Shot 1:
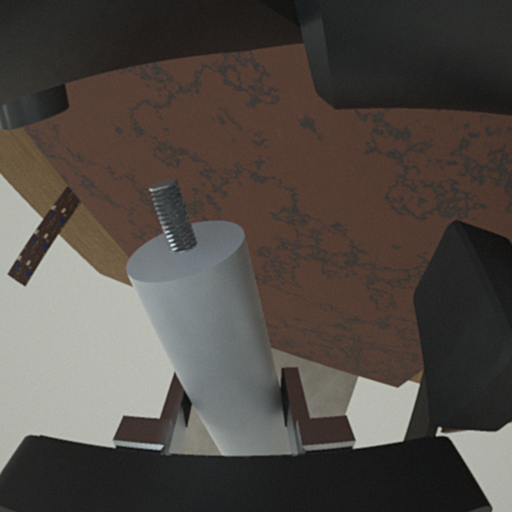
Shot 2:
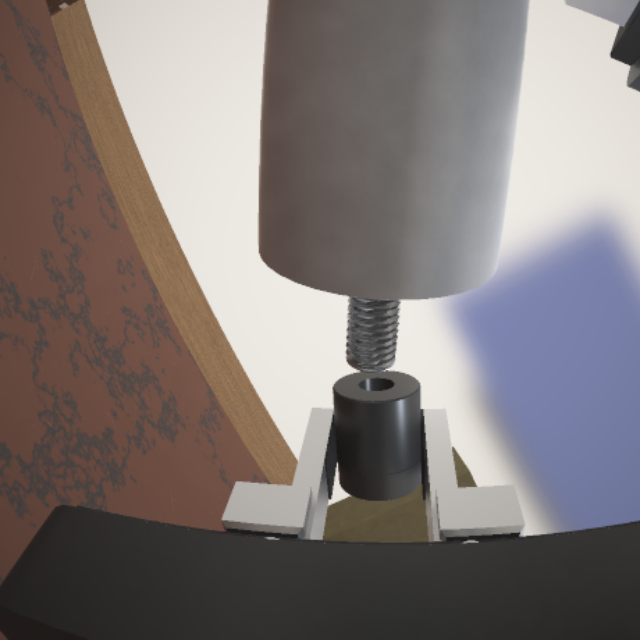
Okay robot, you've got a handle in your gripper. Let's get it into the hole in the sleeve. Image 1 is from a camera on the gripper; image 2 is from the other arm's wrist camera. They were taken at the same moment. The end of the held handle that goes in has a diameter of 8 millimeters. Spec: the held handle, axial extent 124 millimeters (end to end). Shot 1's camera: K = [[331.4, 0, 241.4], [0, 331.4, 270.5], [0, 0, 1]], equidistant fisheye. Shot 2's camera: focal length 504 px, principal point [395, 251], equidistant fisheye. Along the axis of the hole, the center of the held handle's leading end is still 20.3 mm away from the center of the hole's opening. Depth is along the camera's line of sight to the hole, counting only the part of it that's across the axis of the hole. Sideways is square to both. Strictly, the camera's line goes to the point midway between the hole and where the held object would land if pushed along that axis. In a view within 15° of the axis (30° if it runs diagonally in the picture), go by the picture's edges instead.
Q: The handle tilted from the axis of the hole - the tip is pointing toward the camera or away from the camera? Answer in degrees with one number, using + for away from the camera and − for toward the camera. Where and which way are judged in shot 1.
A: +13

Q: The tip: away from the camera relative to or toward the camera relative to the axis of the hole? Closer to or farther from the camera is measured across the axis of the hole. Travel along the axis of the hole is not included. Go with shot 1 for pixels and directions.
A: Toward

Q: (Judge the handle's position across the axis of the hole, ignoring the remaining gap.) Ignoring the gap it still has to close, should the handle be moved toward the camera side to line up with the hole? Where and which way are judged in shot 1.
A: No

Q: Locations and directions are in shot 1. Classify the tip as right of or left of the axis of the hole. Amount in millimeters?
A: Right, 30 mm

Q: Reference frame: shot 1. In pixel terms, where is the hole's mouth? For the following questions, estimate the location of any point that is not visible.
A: [35, 118]

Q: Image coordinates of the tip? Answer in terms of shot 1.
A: [163, 183]

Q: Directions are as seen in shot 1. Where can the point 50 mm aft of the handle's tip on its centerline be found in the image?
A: [213, 333]

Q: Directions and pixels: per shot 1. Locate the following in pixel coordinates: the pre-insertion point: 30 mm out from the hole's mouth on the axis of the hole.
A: [59, 205]

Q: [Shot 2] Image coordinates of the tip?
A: [370, 360]

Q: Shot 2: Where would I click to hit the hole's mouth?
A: [376, 384]

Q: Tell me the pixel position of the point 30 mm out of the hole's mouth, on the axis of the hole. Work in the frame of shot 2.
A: [372, 263]

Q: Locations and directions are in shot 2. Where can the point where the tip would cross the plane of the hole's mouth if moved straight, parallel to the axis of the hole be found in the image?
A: [374, 470]

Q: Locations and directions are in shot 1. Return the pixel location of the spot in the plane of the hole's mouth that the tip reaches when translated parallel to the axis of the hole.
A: [152, 104]

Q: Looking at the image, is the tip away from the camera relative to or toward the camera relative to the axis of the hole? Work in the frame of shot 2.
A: Toward

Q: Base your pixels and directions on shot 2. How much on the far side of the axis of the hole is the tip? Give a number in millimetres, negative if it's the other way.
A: -41

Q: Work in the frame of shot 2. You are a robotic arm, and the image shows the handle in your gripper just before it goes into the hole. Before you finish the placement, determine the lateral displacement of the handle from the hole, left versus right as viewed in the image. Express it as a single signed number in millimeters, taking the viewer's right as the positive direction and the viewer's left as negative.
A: -1 mm

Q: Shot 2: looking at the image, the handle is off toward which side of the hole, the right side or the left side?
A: the left side
